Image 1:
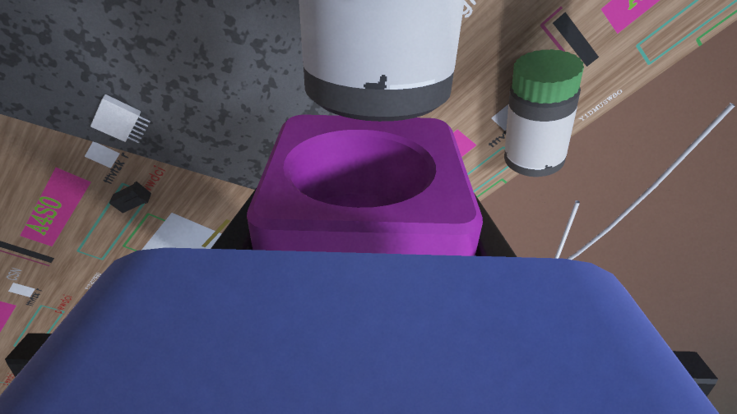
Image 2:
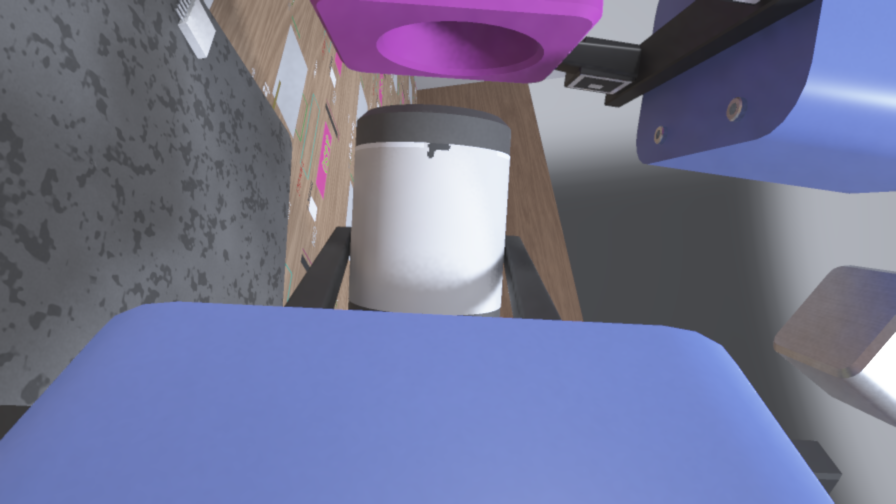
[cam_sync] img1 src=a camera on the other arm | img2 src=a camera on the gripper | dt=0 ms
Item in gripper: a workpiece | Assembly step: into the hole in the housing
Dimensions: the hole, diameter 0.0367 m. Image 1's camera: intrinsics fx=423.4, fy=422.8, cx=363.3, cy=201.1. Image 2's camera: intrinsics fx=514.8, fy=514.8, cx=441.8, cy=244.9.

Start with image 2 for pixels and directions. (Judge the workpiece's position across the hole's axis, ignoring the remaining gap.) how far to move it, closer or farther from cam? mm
farther, 4.1 mm
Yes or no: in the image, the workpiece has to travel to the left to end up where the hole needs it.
No
